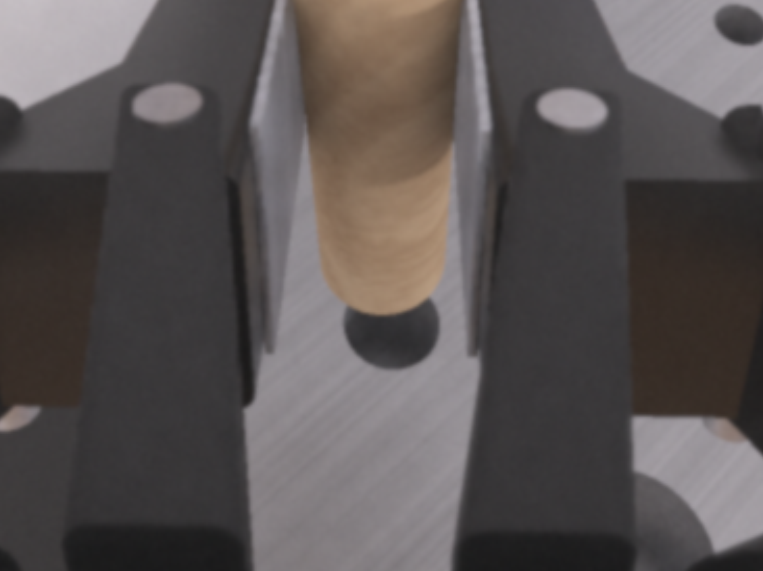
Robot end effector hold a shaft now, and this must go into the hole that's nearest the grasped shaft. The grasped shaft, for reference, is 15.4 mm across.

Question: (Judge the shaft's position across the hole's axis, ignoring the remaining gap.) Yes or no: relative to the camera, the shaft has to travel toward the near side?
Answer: No
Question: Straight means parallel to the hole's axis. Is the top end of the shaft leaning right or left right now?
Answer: Left
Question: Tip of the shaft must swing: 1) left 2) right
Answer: 1
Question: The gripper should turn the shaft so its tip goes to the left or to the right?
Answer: So the tip goes to the left.
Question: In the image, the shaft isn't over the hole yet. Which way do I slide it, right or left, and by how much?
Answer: Right, 3 mm
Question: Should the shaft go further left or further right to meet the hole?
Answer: right
